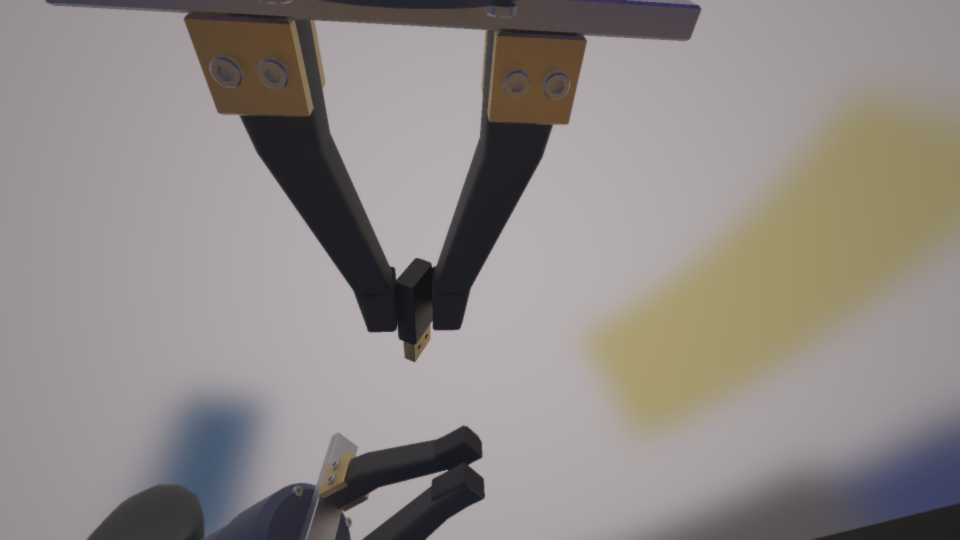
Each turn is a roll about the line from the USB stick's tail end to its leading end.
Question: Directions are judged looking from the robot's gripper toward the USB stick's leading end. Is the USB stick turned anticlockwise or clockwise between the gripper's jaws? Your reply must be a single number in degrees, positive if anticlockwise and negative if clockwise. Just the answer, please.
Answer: -28.5
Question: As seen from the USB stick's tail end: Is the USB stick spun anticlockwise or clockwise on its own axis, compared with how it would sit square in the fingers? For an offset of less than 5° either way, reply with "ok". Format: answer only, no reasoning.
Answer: clockwise
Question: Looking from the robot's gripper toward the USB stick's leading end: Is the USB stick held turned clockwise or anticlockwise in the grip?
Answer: clockwise
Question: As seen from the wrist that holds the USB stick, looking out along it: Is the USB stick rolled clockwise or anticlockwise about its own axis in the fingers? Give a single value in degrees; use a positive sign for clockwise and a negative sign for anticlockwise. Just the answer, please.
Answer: 28.5
